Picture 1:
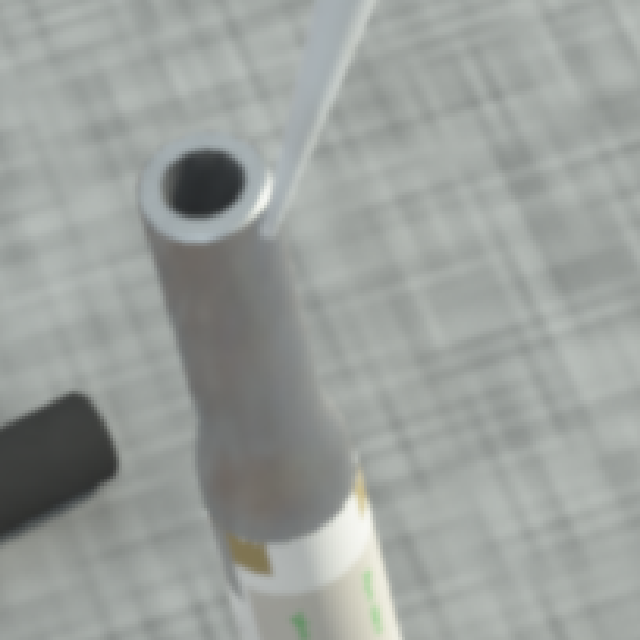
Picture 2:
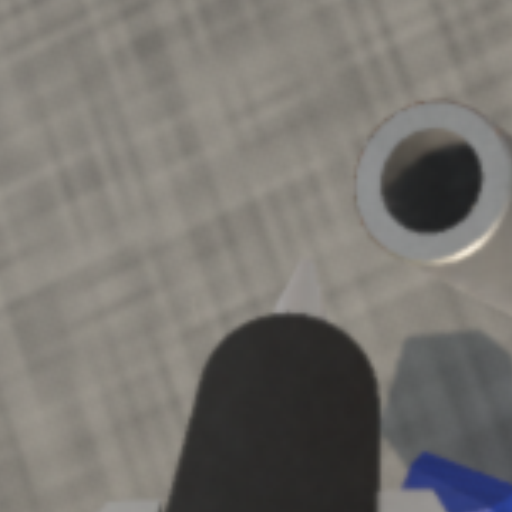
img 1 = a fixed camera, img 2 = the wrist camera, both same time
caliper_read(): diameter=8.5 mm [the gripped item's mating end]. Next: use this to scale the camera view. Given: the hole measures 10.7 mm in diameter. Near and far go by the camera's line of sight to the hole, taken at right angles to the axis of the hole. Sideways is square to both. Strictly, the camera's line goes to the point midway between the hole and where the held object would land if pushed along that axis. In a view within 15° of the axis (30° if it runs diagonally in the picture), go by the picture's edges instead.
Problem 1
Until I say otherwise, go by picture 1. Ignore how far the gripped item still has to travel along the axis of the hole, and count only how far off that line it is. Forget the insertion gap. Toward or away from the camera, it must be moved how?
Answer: Away from the camera
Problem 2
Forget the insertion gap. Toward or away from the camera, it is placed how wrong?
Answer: Too much toward the camera
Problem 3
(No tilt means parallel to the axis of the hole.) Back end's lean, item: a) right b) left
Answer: a
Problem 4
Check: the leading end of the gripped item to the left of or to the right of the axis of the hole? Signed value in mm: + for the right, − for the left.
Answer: 6
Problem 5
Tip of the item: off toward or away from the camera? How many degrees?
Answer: Toward, 15°
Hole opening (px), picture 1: [202, 183]
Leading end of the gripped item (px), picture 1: [267, 234]
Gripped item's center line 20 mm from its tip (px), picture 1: [312, 98]
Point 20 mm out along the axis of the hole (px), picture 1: [176, 83]
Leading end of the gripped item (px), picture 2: [306, 267]
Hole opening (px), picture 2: [431, 180]
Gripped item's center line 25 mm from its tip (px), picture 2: [297, 333]
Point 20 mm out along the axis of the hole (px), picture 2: [360, 138]
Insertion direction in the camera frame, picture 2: [0.32, 0.22, 0.92]
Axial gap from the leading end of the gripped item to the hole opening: 4 mm
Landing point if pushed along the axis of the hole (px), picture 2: [321, 274]
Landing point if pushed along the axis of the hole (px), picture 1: [272, 254]
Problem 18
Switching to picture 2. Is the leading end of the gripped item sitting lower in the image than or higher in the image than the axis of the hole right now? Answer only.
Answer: Lower
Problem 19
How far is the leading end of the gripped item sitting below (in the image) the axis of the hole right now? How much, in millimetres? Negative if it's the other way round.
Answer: 13
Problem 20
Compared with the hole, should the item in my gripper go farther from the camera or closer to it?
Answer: It should go closer to the camera.
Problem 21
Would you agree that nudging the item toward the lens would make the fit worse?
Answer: No
